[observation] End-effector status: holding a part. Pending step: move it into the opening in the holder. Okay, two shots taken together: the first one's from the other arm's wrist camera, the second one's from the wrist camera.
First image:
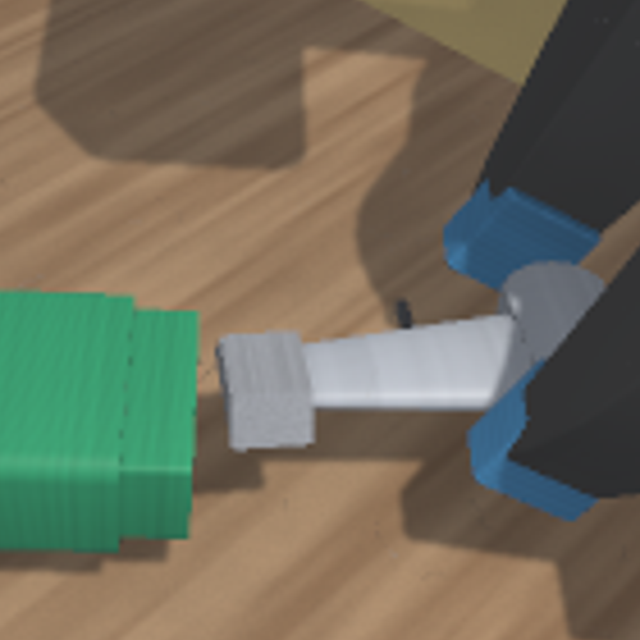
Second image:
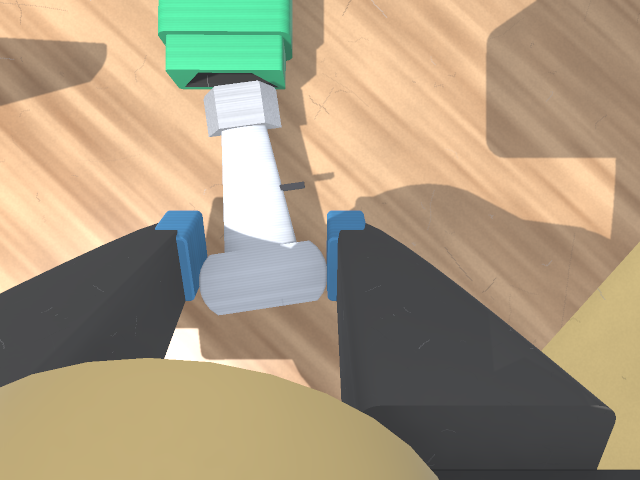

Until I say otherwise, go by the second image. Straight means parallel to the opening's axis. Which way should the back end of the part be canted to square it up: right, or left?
It should be canted left.
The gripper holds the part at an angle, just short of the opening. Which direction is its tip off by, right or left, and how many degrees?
Left, 8 degrees
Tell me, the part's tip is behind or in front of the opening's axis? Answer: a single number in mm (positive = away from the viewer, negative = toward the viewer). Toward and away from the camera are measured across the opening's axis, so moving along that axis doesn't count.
-5.1
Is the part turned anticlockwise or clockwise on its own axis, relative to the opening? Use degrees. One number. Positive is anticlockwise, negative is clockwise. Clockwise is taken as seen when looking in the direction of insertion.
-1
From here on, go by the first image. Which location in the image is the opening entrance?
(195,421)
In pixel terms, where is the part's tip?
(223,381)
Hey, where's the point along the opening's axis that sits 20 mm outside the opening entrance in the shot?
(336,425)
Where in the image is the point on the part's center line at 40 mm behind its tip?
(495,363)
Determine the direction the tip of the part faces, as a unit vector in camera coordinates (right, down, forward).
[-0.98, 0.04, -0.21]
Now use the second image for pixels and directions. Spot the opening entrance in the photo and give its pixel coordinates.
(228,80)
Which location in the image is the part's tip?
(237,87)
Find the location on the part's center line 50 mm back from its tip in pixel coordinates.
(264,270)
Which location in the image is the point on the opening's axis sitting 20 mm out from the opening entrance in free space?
(227,150)
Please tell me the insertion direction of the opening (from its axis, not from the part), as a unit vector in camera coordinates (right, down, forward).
[0.00, -1.00, 0.04]
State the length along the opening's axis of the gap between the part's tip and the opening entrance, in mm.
3.8 mm
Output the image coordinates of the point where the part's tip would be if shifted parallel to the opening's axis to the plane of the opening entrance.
(237,73)
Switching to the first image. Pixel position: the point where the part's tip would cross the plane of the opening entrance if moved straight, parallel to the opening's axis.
(196,380)
